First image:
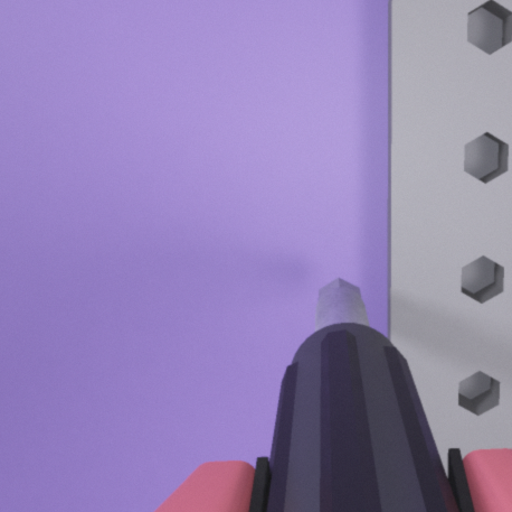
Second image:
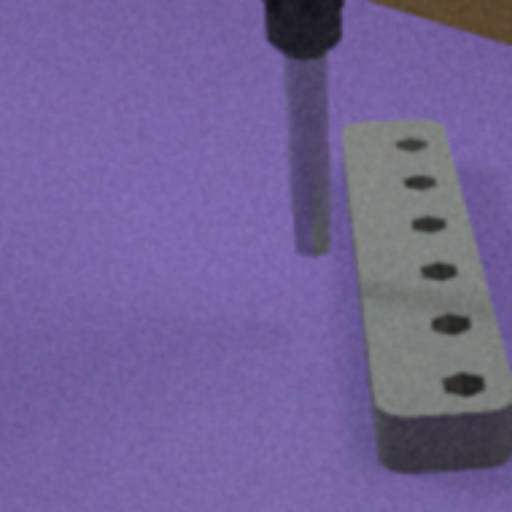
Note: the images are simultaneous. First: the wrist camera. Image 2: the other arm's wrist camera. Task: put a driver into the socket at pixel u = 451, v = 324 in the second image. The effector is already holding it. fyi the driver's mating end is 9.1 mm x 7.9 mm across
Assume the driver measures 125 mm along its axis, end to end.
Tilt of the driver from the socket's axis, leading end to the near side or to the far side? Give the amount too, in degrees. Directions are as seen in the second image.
1° to the far side

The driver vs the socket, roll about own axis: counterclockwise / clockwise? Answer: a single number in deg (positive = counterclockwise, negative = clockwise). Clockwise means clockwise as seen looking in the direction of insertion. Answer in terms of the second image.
2

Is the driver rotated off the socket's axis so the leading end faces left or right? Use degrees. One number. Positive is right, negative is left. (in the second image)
-2

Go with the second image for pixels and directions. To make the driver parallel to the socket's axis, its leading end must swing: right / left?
right

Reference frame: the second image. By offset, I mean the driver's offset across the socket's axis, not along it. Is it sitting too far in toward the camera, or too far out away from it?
Too far out away from it

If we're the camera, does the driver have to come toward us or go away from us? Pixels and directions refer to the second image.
toward us

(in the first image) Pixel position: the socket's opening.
x=479, y=393

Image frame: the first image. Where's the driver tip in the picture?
x=339, y=299

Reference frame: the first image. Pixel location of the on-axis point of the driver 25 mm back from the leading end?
x=342, y=333

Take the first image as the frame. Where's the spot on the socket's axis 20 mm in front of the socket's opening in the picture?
x=496, y=427

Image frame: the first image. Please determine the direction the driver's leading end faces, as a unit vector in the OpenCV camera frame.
[-0.05, -0.25, 0.97]

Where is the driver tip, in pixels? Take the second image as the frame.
x=312, y=249

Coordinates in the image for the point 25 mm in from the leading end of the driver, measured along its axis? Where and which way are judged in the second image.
x=308, y=146

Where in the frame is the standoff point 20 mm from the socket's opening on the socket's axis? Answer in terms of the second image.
x=450, y=242

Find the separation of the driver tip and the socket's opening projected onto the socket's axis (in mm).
8.4

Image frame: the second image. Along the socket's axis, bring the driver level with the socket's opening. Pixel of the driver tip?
x=314, y=282

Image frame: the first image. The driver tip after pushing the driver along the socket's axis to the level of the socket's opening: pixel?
x=339, y=291

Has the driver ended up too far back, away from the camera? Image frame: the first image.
No

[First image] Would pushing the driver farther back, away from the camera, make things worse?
No
